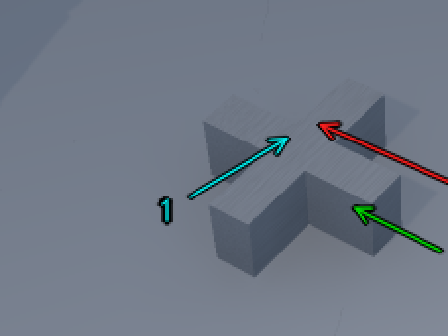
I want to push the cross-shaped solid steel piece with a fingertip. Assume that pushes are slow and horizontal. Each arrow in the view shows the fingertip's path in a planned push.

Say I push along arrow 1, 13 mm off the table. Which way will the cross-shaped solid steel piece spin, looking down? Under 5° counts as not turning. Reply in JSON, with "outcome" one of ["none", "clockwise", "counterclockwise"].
{"outcome": "clockwise"}
